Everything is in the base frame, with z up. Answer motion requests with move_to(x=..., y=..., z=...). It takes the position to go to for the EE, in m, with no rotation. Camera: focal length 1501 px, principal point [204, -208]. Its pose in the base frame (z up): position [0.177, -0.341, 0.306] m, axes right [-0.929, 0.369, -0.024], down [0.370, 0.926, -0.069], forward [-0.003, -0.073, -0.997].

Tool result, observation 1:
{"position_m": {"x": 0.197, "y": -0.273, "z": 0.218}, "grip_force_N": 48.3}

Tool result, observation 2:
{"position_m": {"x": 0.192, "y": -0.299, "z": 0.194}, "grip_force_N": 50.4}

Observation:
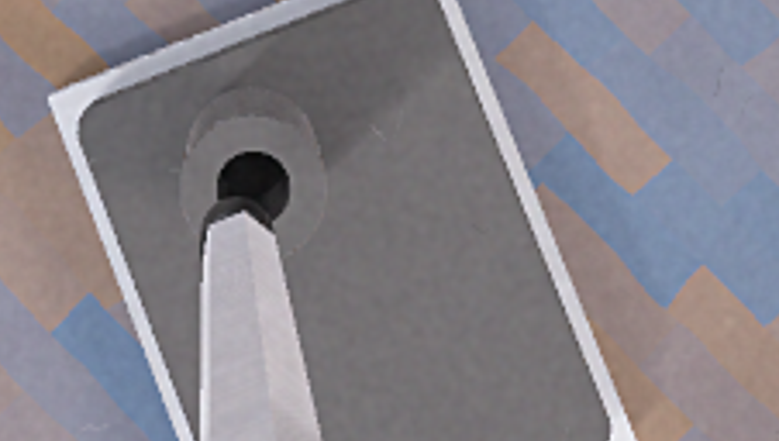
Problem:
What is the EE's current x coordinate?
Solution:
0.192
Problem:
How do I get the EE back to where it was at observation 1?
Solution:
move_to(x=0.197, y=-0.273, z=0.218)
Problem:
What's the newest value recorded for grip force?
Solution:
50.4 N
